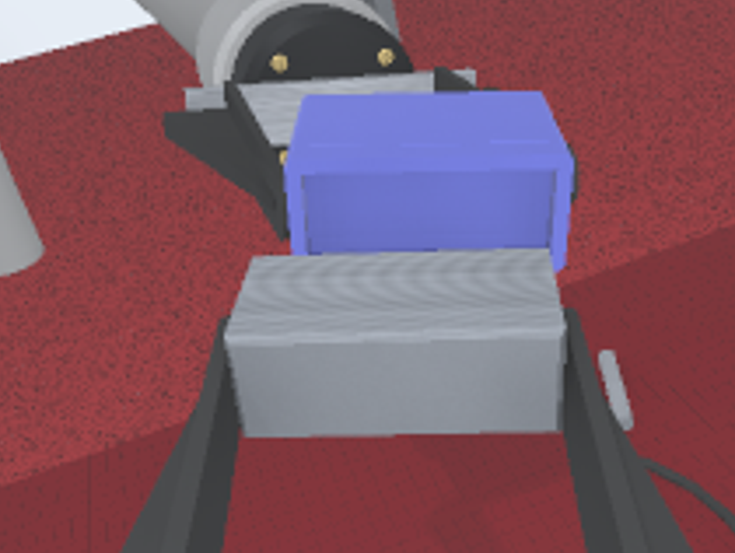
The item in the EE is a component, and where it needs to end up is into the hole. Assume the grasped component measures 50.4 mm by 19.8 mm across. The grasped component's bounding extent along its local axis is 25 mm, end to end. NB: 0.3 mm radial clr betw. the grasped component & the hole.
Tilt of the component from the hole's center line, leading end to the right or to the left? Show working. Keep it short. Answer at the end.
Leading end at [403, 298]
20 mm back along its center line: [398, 368]
If it were straight, that would be at [405, 366]
The difference has a component of 6.8 px to the left
At about 6.38 px/mm, that's 6.8 / 6.38 = 1.1 mm
Its tail end leans asin(1.1 / 20) = 3° that way, so its leading end points to the right
=> Right
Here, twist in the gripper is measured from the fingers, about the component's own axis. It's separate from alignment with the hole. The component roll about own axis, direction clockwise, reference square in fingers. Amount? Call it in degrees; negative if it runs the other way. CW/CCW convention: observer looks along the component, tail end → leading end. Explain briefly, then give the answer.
Across its leading end, its midline runs from [267, 301] to [541, 294]
Square in the fingers, that would run from [266, 297] to [540, 298]
So it's rolled about 2° anticlockwise
=> -2
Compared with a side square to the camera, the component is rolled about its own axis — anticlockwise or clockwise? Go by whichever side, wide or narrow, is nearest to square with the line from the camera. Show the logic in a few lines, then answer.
Across its leading end, its midline runs from [267, 301] to [541, 294]
Square to the camera, that would run from [265, 288] to [539, 307]
So it's rolled about 6° anticlockwise
=> Anticlockwise
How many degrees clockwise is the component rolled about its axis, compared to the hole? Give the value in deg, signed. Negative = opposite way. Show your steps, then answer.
Across its leading end, its midline runs from [267, 301] to [541, 294]
Matched to the hole, that would run from [266, 297] to [540, 298]
So it's rolled about 2° anticlockwise
=> -2
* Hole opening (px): [429, 217]
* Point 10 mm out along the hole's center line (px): [431, 241]
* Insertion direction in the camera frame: [-0.03, -0.50, 0.87]
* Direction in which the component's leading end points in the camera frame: [0.02, -0.51, 0.86]
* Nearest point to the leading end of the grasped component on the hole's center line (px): [436, 290]
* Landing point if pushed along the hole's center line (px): [400, 224]
